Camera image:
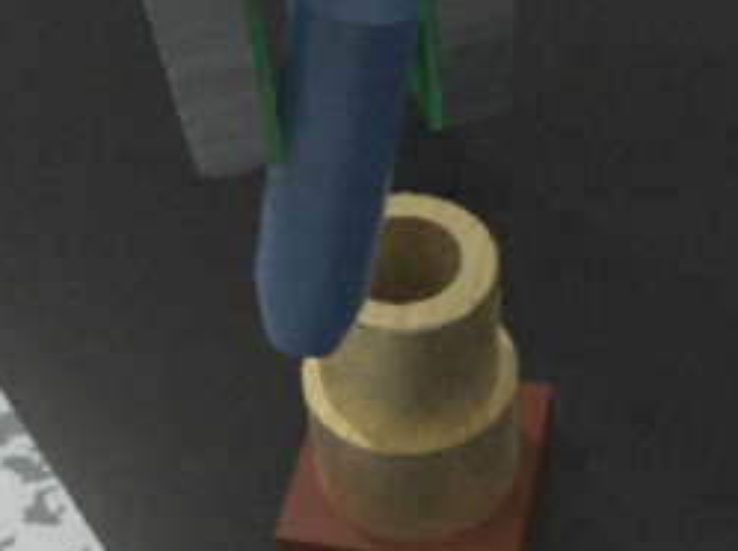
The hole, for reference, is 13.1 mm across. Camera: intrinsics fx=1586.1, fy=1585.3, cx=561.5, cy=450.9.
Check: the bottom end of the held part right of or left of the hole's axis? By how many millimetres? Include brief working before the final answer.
Tip at [305, 333], hole at [400, 259]
Gap along the axis ≈ 2.3 mm
Pushed straight in, it lands at [307, 348]
Its miss has a component of 103.3 px left
Scale that way ≈ 9.8 px/mm
Offset = 103.3 / 9.8 = 10.5 mm
Answer: 10.5 mm left

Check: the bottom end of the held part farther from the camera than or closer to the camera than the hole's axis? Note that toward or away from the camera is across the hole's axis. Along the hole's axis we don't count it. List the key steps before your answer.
Tip at [305, 333], hole at [400, 259]
Gap along the axis ≈ 2.3 mm
Pushed straight in, it lands at [307, 348]
Its miss has a component of 78.6 px closer to the camera
Scale that way ≈ 7.13 px/mm
Offset = 78.6 / 7.13 = 11.0 mm
Answer: Closer

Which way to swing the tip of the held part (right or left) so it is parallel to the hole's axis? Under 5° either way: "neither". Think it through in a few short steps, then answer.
Tip at [305, 333]
30 mm back along its center line: [346, 70]
If it were straight, that would be at [266, 95]
The difference has a component of 81.4 px right
At about 11.83 px/mm, that's 81.4 / 11.83 = 6.9 mm
Its rear end leans asin(6.9 / 30) = 13° that way, so its tip points left
Answer: Right

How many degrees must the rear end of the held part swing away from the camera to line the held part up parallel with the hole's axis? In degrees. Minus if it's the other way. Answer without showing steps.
-7
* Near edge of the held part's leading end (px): [308, 358]
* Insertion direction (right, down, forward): [-0.02, 0.61, 0.79]
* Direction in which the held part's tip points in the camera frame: [-0.23, 0.71, 0.67]
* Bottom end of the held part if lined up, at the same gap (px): [399, 243]
